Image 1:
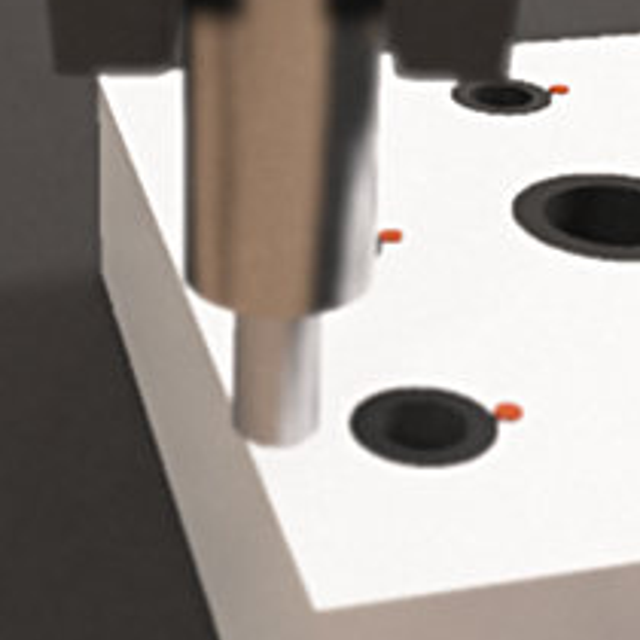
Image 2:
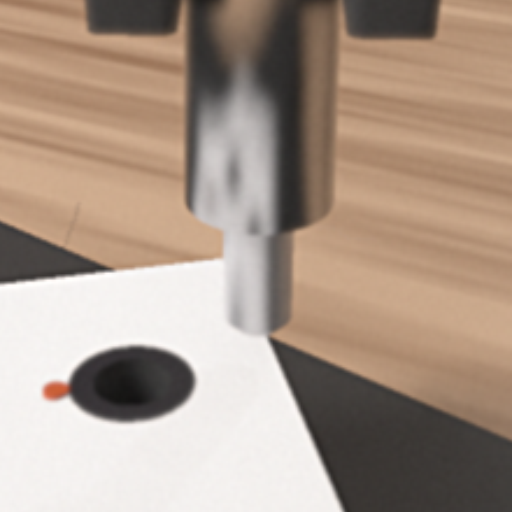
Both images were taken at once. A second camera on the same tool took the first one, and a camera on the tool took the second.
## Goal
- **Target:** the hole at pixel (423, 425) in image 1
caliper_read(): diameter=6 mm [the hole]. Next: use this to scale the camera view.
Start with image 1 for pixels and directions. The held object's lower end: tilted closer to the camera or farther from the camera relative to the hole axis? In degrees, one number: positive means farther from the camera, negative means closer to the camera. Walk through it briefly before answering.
If it were straight, the held object would be seen about 58° from end-on
It's seen about 58° from end-on
Its tail end leans 58 - 58 = 0°
Answer: 0
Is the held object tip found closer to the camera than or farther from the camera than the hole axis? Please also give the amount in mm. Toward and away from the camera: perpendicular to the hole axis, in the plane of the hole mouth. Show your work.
Image 1: lower end at (276, 432), hole at (423, 425)
Image 2: lower end at (257, 322), hole at (132, 382)
Let g be the gap along the axis, d the offset away from image 1's camera, and s the offset to the right in image 1
s ≈ -9.2 mm
In image 1 it looks -1.0 mm out along the axis: 0.85 g + 0.53 d + 0.02 s = -1.0
In image 2 it looks 4.0 mm out along the axis: 0.82 g - 0.57 d + 0.09 s = 4.0
Solving: g = 2.3 mm, d = -5.2 mm
Answer: closer, 5.2 mm
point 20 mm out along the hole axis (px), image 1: (435, 138)
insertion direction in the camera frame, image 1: [-0.02, 0.96, 0.28]
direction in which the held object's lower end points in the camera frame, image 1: [-0.02, 0.96, 0.28]
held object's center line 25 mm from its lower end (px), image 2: (262, 26)
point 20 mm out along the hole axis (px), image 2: (129, 142)
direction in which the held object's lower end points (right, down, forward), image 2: [-0.02, 0.96, 0.28]
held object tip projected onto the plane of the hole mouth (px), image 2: (256, 348)
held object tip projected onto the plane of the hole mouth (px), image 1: (275, 465)
